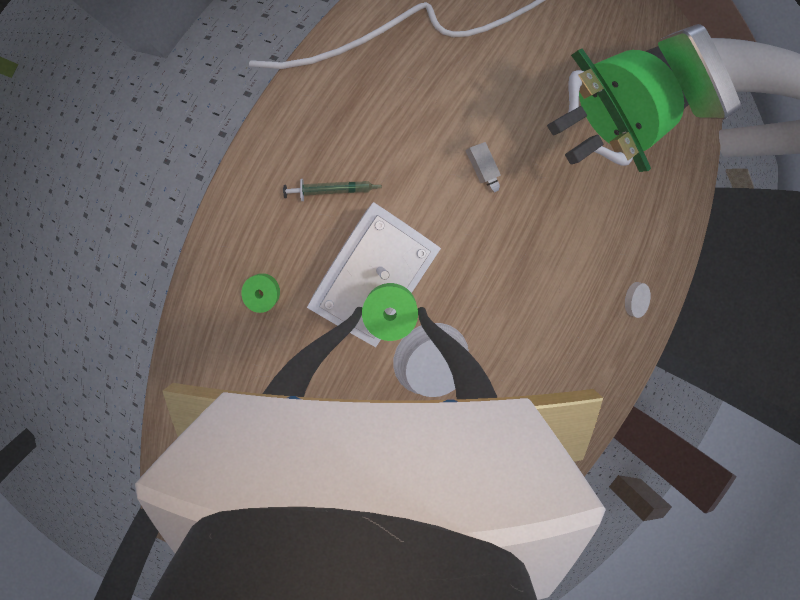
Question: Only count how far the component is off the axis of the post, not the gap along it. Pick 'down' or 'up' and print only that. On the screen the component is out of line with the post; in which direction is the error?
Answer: down
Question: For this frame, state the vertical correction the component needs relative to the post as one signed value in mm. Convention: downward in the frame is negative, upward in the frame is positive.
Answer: +21.2 mm
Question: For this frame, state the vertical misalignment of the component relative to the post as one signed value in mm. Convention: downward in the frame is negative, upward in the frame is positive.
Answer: -21.2 mm
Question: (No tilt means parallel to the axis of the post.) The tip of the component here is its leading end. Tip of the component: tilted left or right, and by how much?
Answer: Right by 10°
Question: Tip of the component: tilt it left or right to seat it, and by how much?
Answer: Left by 10°
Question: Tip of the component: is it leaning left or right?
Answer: Right.
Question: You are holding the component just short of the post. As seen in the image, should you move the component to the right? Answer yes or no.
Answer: No
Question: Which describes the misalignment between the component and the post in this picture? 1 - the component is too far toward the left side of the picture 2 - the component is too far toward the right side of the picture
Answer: 2
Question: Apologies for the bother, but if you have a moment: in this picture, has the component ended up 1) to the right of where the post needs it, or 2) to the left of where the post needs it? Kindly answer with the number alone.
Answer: 1
